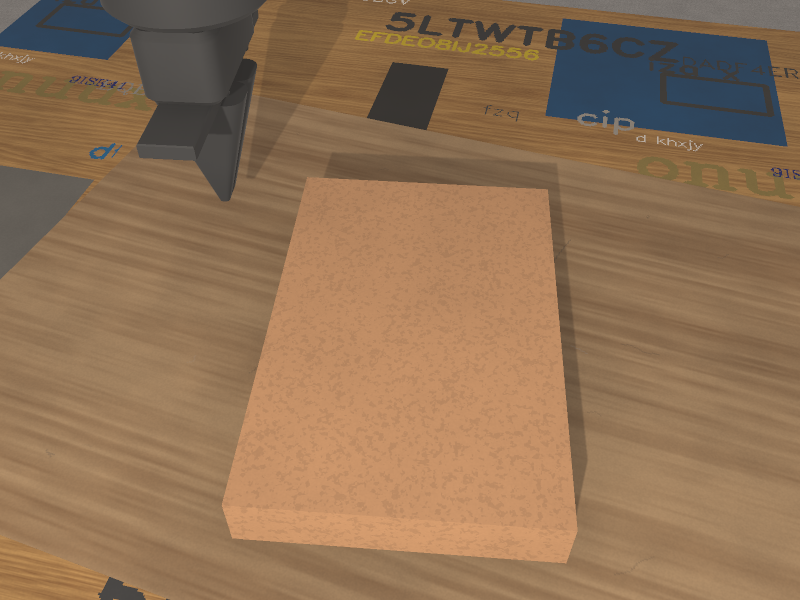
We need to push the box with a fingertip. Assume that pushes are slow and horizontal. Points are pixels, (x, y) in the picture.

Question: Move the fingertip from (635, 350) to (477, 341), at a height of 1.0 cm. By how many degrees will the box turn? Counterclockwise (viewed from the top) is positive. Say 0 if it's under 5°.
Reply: 0
